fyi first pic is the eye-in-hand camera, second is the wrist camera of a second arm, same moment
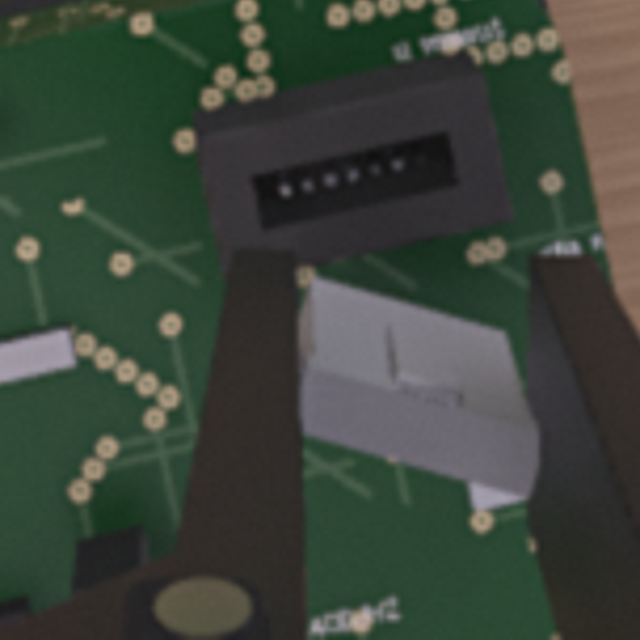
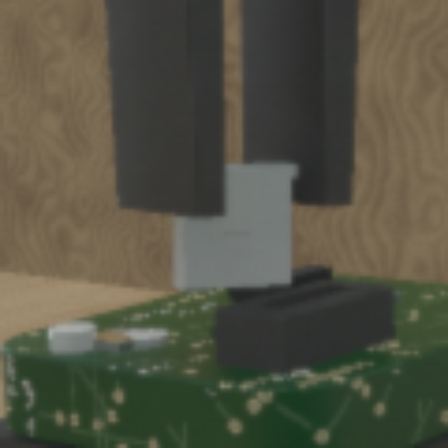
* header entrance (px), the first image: [355, 180]
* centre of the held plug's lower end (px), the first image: [400, 328]
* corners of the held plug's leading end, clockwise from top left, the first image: [311, 275], [504, 330], [489, 381], [297, 325]
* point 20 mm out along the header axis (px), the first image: [383, 272]
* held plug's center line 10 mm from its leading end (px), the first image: [409, 382]
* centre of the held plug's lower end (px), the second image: [233, 286]
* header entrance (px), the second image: [305, 296]
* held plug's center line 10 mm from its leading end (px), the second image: [232, 219]
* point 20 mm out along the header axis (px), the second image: [298, 159]
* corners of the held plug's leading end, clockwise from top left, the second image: [174, 288], [280, 281], [291, 285], [184, 292]
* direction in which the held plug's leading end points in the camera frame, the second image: [0.01, 0.99, 0.15]
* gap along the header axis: 1 mm
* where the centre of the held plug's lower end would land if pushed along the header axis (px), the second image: [233, 290]
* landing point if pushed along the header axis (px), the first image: [399, 325]
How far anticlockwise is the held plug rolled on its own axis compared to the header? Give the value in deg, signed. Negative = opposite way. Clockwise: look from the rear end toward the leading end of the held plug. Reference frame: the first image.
-28
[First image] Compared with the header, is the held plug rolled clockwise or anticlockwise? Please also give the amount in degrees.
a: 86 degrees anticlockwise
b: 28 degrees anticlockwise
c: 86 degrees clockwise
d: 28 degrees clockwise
d
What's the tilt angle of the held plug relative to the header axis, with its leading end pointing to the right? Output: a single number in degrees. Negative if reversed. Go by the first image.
3
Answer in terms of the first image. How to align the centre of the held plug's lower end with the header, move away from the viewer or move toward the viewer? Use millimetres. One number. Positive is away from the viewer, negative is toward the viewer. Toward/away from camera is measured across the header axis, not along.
-13
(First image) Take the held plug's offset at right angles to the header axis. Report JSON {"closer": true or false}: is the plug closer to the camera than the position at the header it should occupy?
{"closer": false}
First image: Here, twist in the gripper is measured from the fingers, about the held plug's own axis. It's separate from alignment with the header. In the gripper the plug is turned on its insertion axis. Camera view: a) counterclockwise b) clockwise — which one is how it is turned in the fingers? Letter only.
b
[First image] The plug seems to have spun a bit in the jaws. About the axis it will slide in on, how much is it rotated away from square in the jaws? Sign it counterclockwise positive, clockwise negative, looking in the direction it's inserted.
-15°
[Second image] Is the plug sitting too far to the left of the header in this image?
Yes
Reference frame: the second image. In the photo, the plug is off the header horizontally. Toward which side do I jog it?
The right side
